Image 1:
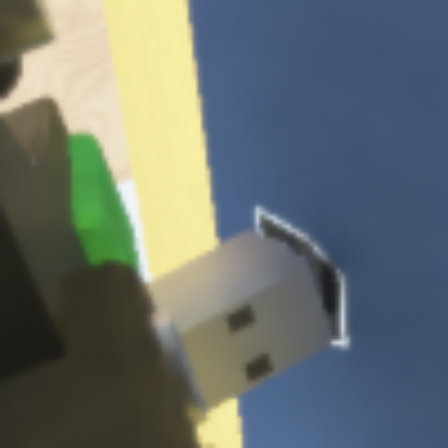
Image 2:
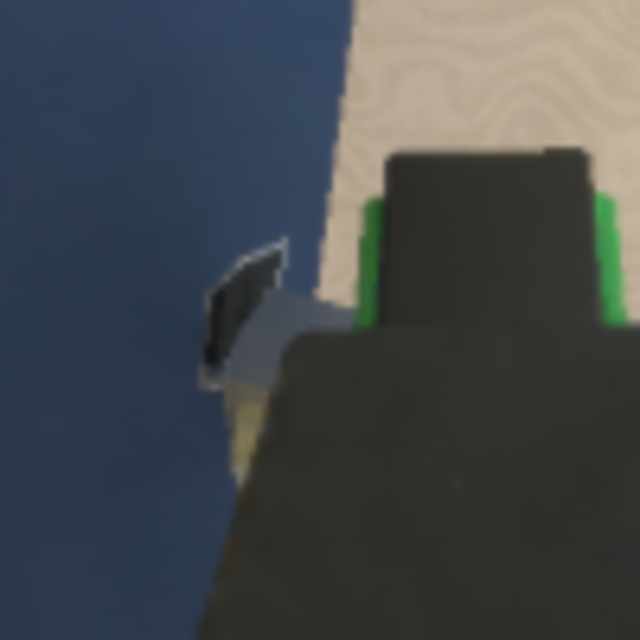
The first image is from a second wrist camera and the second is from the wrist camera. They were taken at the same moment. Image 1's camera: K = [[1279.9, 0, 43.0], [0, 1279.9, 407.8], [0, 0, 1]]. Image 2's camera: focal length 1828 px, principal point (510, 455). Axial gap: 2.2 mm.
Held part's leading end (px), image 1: (296, 291)
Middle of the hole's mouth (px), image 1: (301, 283)
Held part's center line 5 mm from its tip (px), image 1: (232, 325)
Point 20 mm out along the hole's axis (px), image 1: (66, 434)
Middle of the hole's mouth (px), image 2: (241, 321)
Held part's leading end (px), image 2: (248, 370)
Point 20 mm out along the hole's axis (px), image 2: (517, 427)
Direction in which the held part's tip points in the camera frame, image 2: [-0.94, -0.25, 0.24]
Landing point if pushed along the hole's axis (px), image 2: (219, 358)
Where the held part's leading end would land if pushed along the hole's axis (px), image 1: (321, 274)
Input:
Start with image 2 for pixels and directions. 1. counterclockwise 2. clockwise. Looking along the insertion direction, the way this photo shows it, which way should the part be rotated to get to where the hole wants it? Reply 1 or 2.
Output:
2
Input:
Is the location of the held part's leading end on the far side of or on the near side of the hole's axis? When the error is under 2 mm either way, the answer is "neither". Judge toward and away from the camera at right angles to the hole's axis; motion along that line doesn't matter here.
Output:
neither
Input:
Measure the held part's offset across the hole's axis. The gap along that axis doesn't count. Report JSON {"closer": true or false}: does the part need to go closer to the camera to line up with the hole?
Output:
{"closer": false}
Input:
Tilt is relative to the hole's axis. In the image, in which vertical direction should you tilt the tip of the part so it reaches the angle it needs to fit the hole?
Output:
Up
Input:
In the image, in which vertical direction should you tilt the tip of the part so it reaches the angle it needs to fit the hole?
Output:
Up
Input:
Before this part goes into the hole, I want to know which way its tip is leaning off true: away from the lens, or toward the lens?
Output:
Toward the lens
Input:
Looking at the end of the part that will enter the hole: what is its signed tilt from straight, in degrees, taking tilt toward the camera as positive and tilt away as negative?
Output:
6°
